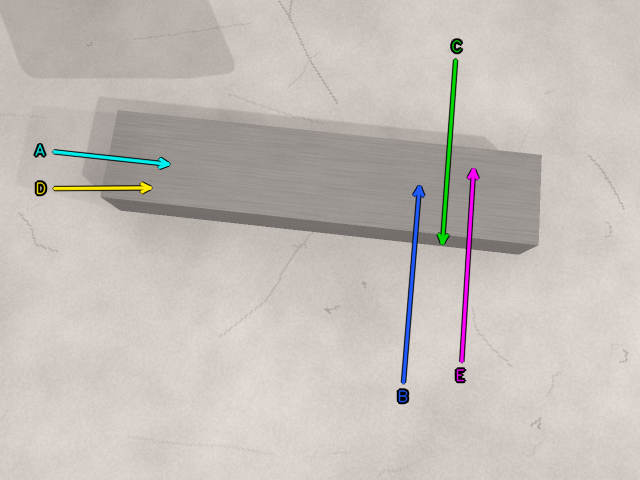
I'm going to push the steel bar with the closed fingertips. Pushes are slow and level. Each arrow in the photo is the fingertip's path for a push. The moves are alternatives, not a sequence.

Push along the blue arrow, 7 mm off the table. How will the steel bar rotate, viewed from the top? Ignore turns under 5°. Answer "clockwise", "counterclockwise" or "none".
counterclockwise

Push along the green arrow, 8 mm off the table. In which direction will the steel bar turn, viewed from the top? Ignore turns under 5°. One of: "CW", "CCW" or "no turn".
CW
